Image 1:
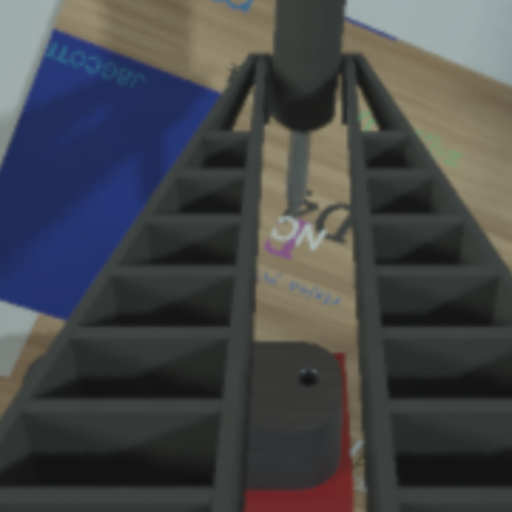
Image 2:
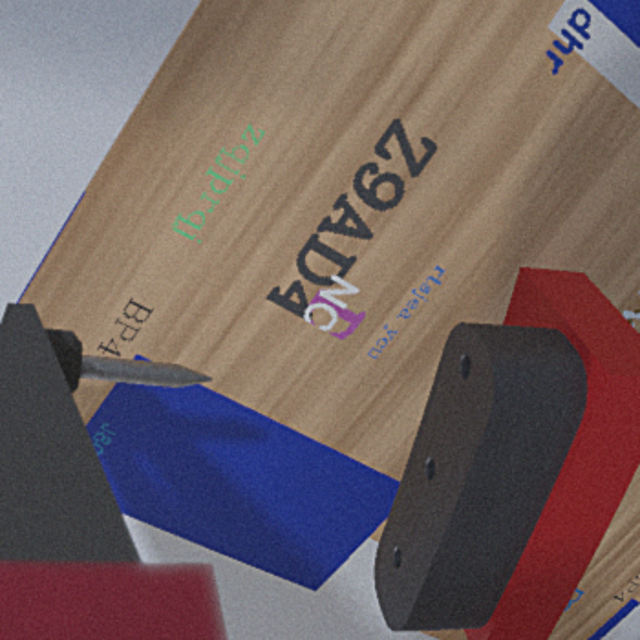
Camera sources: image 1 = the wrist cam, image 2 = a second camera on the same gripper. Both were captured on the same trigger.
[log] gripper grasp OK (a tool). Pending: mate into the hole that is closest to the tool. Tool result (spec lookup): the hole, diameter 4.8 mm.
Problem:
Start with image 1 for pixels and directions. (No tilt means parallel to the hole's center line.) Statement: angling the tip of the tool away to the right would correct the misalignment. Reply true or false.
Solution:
true

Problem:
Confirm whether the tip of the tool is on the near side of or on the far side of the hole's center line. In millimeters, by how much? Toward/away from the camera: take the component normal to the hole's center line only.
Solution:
3.7 mm to the near side

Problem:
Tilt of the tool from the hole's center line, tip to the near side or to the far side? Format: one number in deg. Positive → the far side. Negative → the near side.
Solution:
0.1

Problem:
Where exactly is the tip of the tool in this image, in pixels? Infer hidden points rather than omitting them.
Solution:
(293, 219)

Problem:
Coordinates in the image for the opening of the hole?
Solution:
(308, 377)

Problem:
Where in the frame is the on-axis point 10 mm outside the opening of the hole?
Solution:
(308, 348)

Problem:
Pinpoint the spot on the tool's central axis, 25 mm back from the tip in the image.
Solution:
(301, 121)

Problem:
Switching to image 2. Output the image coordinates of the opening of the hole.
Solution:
(465, 366)

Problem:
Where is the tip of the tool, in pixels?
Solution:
(212, 379)

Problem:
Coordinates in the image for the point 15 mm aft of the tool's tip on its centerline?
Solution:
(134, 371)

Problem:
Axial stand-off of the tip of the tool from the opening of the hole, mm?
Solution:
53.7 mm

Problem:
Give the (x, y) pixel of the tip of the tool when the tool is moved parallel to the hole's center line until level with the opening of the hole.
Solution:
(467, 389)

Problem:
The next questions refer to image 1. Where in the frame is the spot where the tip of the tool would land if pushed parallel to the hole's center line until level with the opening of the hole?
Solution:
(295, 390)

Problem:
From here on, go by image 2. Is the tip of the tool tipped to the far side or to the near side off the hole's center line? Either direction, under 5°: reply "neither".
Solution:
neither

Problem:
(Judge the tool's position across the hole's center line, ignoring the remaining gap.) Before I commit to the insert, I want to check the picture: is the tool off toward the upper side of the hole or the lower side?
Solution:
It's off toward the lower side in the picture.

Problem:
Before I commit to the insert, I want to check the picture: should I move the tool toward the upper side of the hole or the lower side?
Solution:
Move it toward the upper side in the picture.
